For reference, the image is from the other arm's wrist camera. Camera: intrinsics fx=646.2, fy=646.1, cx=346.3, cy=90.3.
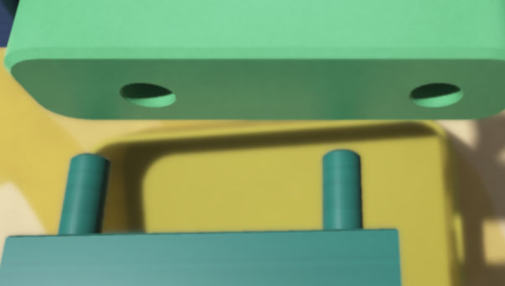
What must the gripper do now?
Move the held piece 0.0098 m to the right and 0.0180 m toward the viewer. Then slide it straight in.
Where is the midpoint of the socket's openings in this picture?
[291, 95]
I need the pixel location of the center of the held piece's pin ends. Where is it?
[217, 156]
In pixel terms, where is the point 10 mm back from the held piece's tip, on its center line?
[212, 220]
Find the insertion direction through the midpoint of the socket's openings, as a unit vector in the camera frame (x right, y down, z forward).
[0.00, -0.89, 0.45]
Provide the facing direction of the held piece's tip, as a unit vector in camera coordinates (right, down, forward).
[-0.02, -0.90, 0.43]
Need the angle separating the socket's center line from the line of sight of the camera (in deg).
64
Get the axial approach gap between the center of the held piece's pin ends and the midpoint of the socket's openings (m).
0.0023
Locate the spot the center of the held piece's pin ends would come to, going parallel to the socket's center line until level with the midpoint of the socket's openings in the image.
[218, 142]
